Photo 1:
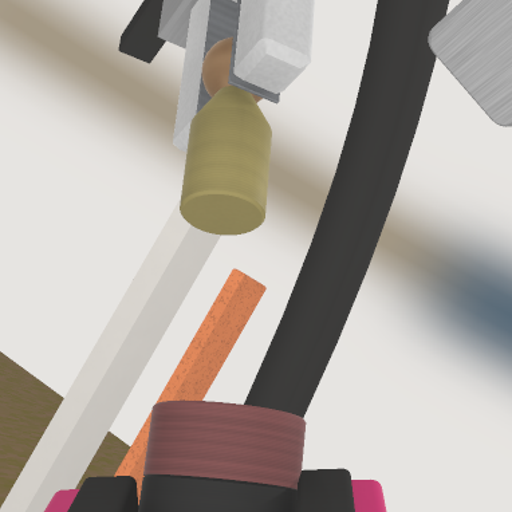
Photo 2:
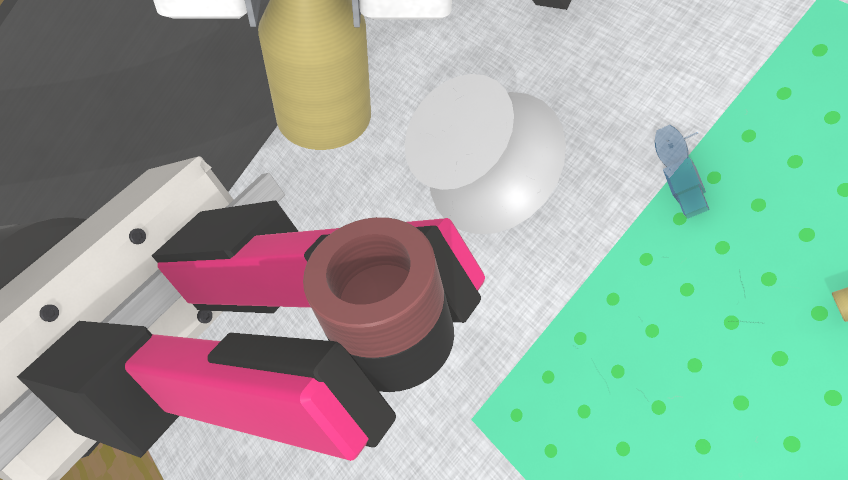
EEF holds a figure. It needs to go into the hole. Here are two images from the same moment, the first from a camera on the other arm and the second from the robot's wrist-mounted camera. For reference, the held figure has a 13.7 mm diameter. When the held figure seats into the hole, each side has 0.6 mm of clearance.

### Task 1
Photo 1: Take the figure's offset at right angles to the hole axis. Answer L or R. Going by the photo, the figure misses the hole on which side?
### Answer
L
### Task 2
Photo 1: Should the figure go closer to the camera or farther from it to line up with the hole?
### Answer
Farther
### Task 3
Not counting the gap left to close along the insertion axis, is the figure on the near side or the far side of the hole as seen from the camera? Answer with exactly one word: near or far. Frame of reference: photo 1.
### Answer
near
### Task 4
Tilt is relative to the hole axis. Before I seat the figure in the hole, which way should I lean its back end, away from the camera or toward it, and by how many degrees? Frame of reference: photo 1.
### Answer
Toward the camera, by 11 degrees.
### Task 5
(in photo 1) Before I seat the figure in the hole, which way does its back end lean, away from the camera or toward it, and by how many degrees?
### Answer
Away from the camera, by 11 degrees.
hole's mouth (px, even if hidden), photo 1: [229, 413]
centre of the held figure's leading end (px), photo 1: [222, 215]
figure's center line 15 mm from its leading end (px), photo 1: [230, 138]
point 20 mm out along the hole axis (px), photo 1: [244, 287]
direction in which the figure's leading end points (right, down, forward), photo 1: [-0.05, 0.89, -0.46]
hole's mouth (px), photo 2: [368, 268]
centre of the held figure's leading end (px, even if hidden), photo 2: [324, 116]
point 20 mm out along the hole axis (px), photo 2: [338, 191]
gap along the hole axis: 31 mm
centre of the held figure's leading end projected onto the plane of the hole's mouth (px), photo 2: [371, 244]
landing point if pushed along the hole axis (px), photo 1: [198, 408]
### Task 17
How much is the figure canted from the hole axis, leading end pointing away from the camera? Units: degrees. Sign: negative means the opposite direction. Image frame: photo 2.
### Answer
7
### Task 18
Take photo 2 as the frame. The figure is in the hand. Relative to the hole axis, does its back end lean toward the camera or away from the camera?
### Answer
toward
